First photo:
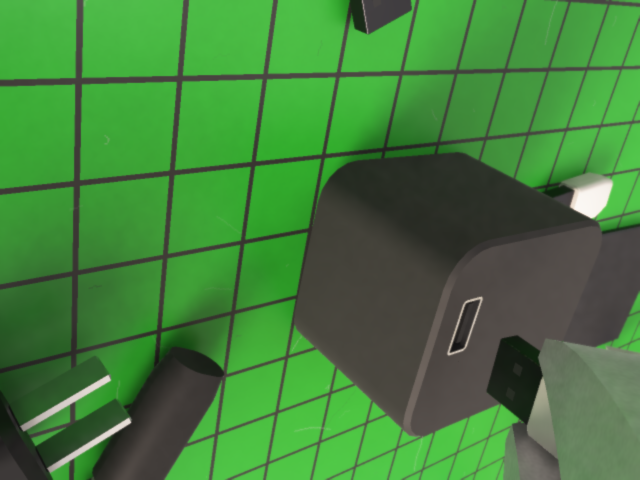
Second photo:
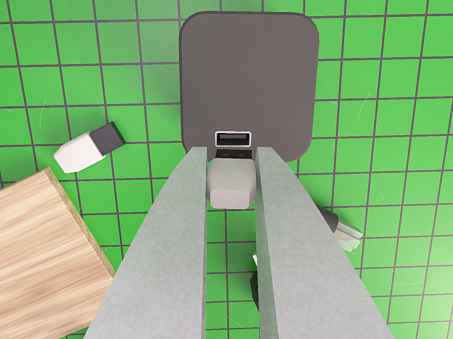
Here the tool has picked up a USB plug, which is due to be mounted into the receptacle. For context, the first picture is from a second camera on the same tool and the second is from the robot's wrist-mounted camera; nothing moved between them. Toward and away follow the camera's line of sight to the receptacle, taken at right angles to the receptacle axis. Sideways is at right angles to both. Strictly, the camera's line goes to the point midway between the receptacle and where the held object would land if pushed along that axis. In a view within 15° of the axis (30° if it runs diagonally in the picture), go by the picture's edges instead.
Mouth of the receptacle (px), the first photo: (464, 326)
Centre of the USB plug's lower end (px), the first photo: (501, 363)
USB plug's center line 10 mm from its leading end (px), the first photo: (540, 392)
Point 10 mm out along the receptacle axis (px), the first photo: (502, 353)
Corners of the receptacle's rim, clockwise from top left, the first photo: (465, 302), (480, 298), (464, 348), (448, 353)
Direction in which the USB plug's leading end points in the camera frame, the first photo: [-0.51, -0.39, 0.77]
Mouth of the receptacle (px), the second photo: (233, 139)
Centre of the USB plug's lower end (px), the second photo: (234, 155)
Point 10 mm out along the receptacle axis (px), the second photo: (234, 145)
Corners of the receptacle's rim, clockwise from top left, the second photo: (216, 132), (249, 133), (249, 145), (216, 145)
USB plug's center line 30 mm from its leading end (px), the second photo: (230, 196)
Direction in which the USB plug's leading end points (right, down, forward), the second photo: [0.05, -0.41, 0.91]
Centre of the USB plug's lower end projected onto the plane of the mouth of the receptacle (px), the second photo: (232, 147)
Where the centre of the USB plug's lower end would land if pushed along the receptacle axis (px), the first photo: (455, 328)
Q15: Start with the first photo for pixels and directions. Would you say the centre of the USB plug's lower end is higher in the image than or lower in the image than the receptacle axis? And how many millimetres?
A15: Lower, 1.6 mm
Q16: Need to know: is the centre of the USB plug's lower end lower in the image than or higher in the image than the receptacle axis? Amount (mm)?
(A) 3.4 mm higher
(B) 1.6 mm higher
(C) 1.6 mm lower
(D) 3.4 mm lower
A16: C
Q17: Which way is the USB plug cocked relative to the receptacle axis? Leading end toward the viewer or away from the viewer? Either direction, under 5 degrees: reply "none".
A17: Away
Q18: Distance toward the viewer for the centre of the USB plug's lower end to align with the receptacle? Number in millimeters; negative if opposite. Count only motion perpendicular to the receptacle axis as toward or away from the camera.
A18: -2.5
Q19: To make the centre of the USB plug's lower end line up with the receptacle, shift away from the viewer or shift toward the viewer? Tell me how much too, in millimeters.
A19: Away, 2.5 mm
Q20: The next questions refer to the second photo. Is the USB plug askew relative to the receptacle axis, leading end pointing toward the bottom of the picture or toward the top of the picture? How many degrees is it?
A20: Up, 7 degrees
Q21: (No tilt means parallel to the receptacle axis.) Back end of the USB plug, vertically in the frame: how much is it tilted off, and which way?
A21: 7°, down
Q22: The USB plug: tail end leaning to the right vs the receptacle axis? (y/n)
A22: No
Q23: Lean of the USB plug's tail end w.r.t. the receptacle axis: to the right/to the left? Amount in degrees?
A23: Left, 5 degrees
